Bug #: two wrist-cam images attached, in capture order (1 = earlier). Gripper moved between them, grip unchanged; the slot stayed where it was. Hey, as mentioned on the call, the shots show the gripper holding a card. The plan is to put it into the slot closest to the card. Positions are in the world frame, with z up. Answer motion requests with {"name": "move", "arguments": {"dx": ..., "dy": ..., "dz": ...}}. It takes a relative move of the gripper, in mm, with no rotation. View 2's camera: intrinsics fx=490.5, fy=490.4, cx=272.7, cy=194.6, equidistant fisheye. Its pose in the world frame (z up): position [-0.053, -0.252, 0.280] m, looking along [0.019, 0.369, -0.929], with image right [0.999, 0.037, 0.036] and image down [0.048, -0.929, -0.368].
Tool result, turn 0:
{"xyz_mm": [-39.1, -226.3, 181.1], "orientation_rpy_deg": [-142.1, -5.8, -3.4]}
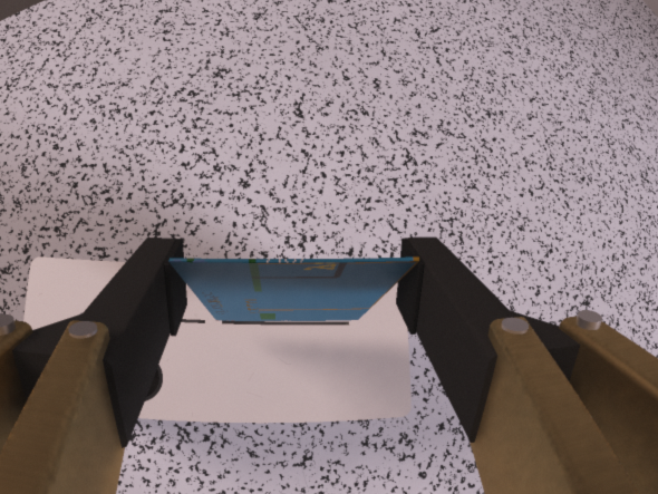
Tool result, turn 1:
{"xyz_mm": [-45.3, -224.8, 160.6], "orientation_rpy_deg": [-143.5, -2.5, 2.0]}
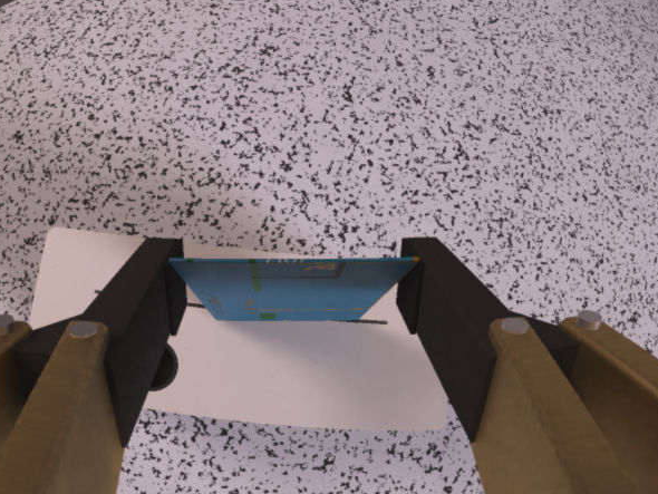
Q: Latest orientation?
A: [-143.5, -2.5, 2.0]

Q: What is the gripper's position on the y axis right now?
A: -224.8 mm

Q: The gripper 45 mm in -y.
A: {"name": "move", "arguments": {"dx": 0.0, "dy": -45.0, "dz": 0.0}}
